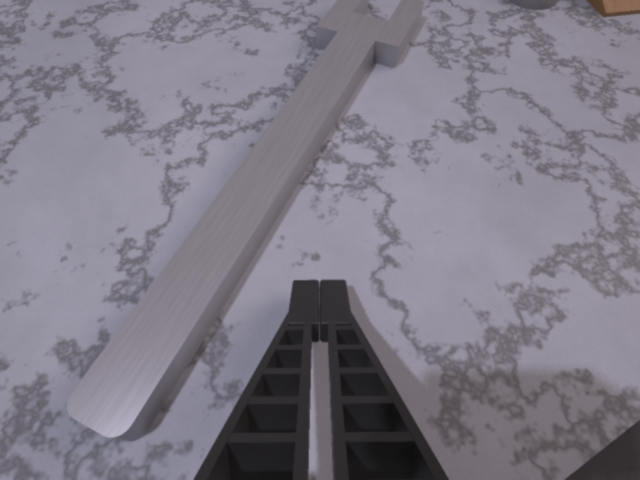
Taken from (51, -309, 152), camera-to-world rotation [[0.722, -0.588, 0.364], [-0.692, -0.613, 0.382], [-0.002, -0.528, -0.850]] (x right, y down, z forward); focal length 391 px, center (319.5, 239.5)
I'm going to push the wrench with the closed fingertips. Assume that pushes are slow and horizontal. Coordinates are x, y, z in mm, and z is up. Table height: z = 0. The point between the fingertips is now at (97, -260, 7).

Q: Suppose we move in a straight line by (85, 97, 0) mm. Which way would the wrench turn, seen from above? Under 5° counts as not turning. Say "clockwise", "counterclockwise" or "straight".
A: straight

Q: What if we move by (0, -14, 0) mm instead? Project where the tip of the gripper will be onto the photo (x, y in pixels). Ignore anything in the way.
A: (344, 312)

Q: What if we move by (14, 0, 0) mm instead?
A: (344, 266)
